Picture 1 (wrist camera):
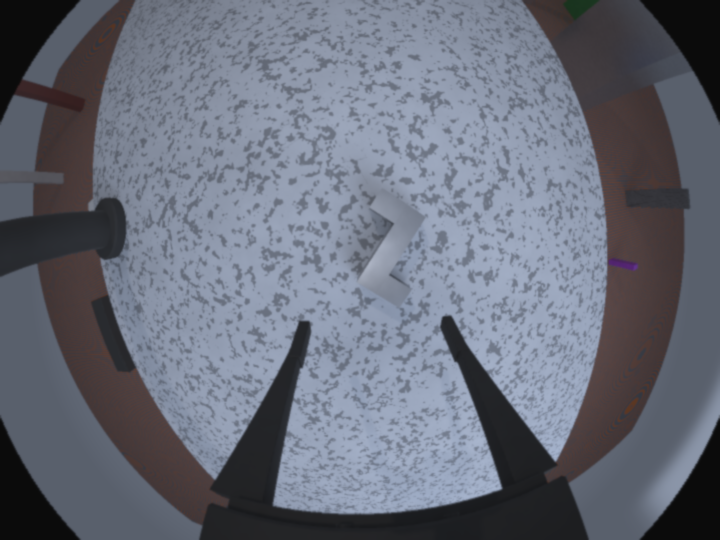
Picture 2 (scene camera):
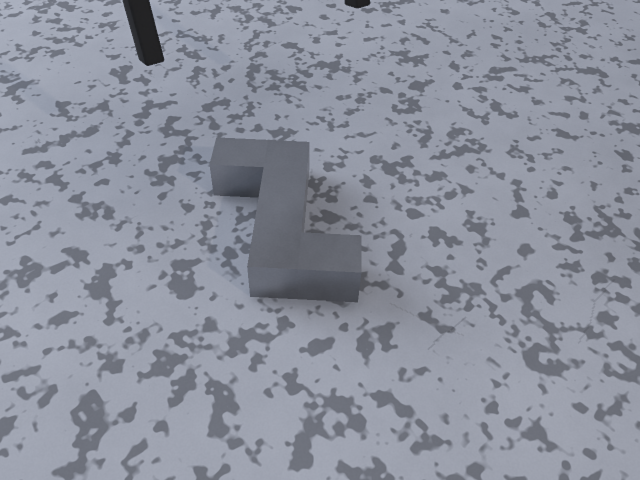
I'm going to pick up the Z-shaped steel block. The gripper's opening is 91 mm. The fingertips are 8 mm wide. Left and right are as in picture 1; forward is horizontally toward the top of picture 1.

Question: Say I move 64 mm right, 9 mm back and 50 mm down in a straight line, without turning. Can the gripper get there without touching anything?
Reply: Yes
